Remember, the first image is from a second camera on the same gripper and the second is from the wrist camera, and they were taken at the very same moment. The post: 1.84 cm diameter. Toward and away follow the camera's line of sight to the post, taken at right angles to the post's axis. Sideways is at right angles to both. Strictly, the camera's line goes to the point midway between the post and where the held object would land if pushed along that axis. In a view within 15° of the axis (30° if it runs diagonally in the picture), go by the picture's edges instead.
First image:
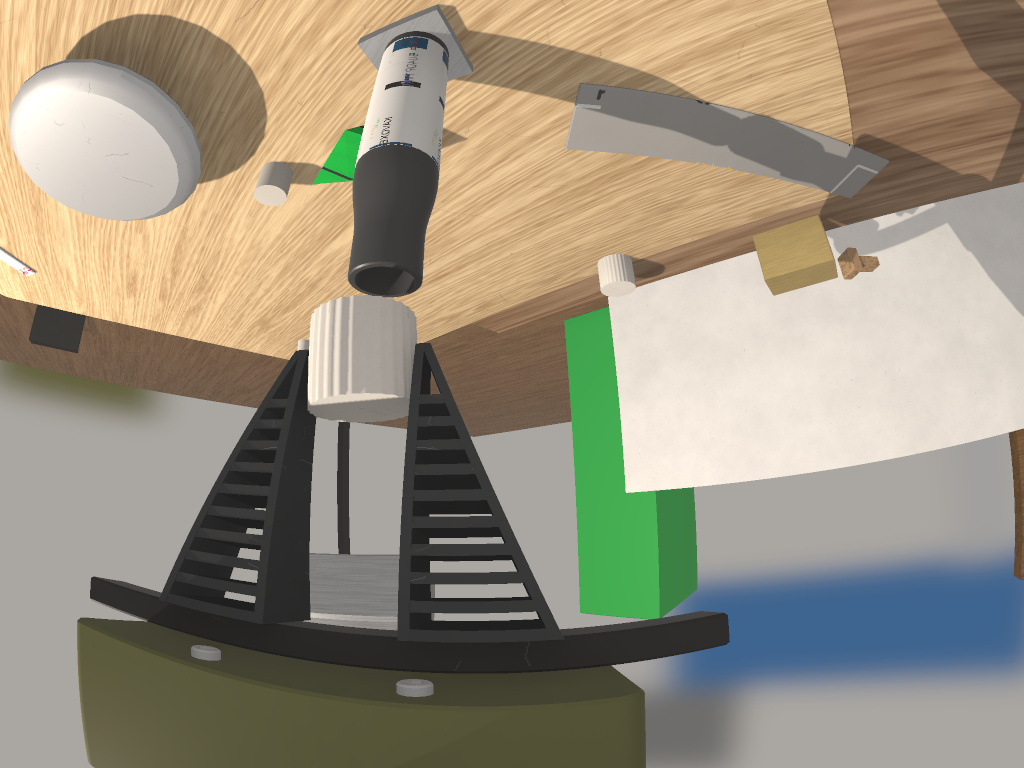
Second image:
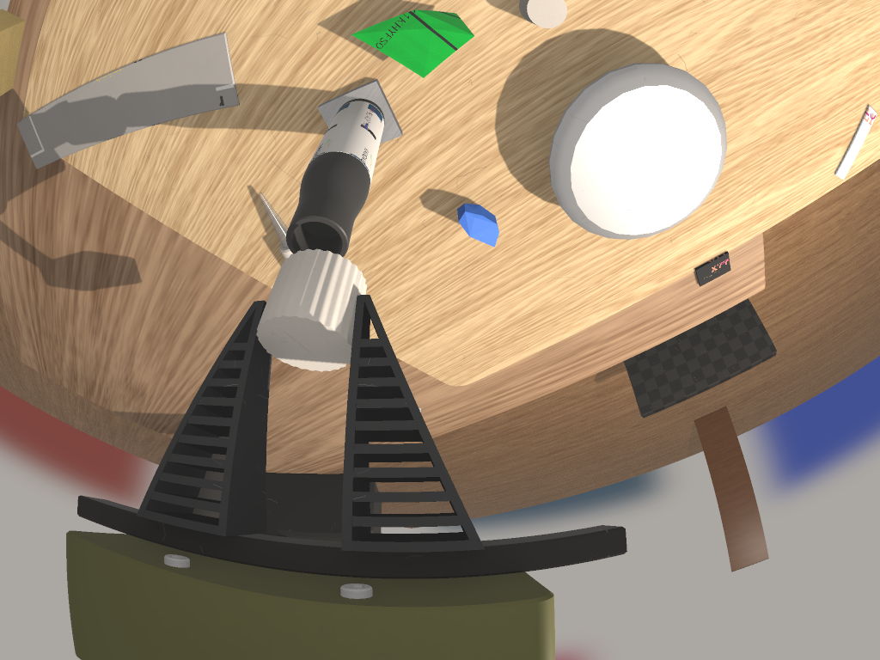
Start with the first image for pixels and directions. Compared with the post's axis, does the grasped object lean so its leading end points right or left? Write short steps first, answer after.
Leading end at (363, 320)
20 mm back along its center line: (363, 407)
If it were straight, that would be at (358, 408)
The difference has a component of 5.5 px right
At about 4.66 px/mm, that's 5.5 / 4.66 = 1.2 mm
Its rear end leans asin(1.2 / 20) = 3° that way, so its leading end points left
Final answer: Left
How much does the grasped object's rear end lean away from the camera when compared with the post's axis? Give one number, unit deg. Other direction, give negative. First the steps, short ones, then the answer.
Leading end at (363, 320)
20 mm back along its center line: (363, 407)
If it were straight, that would be at (358, 408)
The difference has a component of 1.2 px closer to the camera
At about 0.91 px/mm, that's 1.2 / 0.91 = 1.3 mm
Its rear end leans asin(1.3 / 20) = 4° that way, so its leading end points farther from the camera
Final answer: -4
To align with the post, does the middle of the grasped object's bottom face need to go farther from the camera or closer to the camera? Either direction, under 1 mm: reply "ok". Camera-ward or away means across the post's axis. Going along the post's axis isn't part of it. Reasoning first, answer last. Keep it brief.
The first image: leading end at (363, 320), post at (384, 281)
The second image: leading end at (323, 281), post at (316, 242)
Let g be the gap along the axis, d the offset away from the first image's camera, and s the offset to the right in the first image
s ≈ -4.3 mm
In the first image it looks 9.0 mm out along the axis: 0.89 g + 0.46 d + 0.01 s = 9.0
In the second image it looks 9.4 mm out along the axis: 0.66 g - 0.74 d + 0.11 s = 9.4
Solving: g = 11.7 mm, d = -2.9 mm
Final answer: Farther
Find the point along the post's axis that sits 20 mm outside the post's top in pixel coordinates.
(379, 360)
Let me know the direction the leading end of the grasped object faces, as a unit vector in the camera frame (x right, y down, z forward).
[-0.11, -0.95, 0.29]
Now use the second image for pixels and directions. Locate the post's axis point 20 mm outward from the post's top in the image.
(301, 294)
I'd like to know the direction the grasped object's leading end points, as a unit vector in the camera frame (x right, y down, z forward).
[0.04, -0.82, 0.57]
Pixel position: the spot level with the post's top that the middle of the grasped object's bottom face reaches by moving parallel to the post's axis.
(330, 253)
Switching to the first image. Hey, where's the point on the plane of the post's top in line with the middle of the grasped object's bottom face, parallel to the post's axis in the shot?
(367, 274)
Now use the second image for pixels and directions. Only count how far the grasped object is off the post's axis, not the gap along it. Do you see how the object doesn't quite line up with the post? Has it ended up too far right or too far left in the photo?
It's ended up too far right.
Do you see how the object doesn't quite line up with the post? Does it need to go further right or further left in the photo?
It needs to go further left.
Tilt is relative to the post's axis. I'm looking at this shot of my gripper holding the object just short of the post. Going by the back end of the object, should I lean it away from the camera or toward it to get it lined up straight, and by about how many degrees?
Toward the camera, 4°
